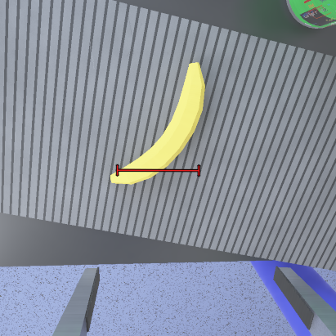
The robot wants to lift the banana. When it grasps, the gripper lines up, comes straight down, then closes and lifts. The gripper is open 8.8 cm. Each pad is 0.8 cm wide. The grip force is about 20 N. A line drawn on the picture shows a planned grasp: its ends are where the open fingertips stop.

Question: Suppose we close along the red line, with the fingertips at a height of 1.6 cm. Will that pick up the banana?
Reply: No
